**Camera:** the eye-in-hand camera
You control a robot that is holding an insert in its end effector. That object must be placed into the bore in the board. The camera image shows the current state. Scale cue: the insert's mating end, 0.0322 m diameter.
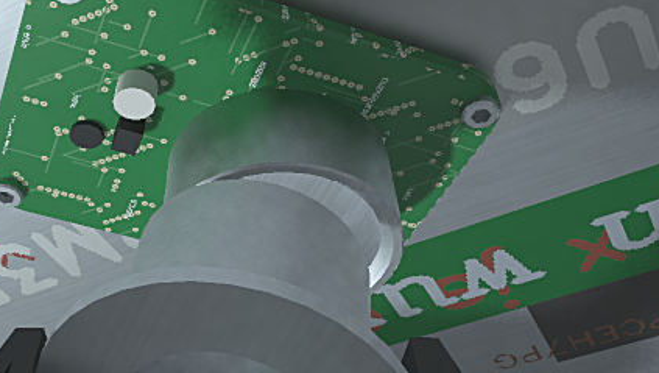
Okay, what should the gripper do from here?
Swing the insert's rear end 7.6 deg to the right and 9.6 deg away from the viewer, pivoting on its leading end. Shift the insert 4.5 mm to the right and 13.3 mm away from the viewer. Then guide it straight in.

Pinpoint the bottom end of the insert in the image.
(251, 274)

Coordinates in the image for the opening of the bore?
(281, 250)

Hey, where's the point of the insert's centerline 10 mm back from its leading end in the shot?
(240, 333)

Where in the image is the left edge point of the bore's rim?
(181, 251)

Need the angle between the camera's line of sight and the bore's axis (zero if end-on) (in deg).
52.5

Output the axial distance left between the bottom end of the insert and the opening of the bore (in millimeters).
14.1

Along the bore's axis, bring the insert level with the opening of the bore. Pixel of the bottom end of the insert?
(251, 194)
